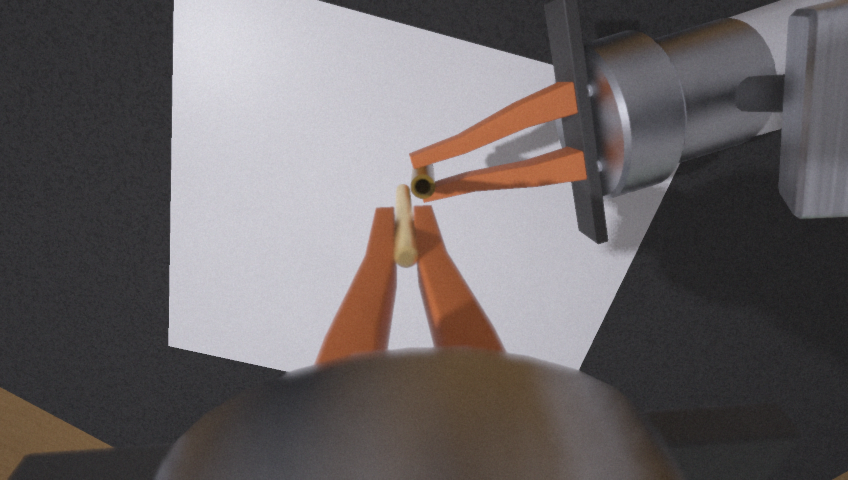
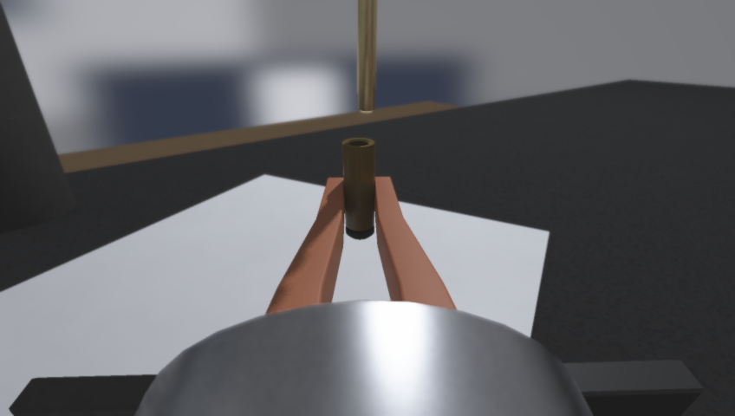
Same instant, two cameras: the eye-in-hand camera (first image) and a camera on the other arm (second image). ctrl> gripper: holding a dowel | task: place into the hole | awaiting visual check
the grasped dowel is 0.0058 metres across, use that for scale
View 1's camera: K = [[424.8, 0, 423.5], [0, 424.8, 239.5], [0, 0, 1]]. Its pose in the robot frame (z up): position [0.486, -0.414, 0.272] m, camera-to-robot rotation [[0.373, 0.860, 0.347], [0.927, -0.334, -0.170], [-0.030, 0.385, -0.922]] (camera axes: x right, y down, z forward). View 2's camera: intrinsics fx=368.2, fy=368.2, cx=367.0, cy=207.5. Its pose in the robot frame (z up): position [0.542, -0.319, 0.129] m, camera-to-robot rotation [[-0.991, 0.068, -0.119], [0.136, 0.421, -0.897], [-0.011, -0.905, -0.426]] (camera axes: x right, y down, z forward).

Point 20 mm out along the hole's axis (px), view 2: (357, 78)
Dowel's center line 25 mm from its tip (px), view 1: (403, 207)
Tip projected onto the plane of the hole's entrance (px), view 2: (366, 135)

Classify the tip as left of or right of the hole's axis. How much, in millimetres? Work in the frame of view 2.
2.8 mm right

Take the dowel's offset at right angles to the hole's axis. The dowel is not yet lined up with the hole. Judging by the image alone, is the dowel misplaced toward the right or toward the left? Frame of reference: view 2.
Toward the right
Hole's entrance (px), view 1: (422, 186)
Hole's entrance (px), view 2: (358, 142)
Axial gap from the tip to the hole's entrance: 8.4 mm
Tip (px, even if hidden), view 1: (402, 190)
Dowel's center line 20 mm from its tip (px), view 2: (367, 47)
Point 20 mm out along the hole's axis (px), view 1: (422, 200)
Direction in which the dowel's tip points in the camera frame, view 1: [-0.06, -0.34, 0.94]
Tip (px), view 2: (366, 111)

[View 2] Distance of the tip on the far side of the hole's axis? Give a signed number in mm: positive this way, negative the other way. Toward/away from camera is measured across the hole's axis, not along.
7.6
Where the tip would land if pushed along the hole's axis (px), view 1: (403, 185)

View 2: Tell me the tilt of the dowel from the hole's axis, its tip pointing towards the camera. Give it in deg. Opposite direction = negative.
-3.8

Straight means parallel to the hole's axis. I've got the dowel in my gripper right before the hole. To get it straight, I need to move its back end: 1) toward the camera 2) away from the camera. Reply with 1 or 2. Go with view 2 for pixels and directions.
2
